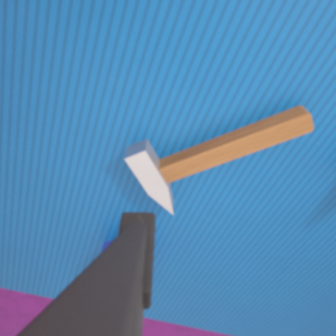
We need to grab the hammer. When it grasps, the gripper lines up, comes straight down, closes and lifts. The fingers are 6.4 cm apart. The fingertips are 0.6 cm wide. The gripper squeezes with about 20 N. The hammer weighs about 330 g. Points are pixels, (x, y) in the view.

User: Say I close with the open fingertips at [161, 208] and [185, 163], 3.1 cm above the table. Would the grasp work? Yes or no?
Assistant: No
